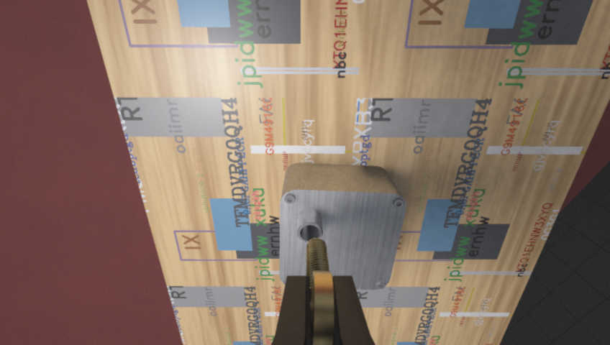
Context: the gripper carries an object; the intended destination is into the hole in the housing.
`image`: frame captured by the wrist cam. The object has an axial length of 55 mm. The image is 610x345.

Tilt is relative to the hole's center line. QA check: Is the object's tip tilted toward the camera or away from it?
The tip is tilted 5° away from the camera.

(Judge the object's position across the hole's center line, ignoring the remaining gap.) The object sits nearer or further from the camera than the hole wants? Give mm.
Nearer, 1.2 mm.

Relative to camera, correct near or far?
Far

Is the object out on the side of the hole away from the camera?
No

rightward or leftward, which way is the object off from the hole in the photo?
rightward

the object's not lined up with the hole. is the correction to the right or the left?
to the left

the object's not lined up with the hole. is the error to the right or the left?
to the right
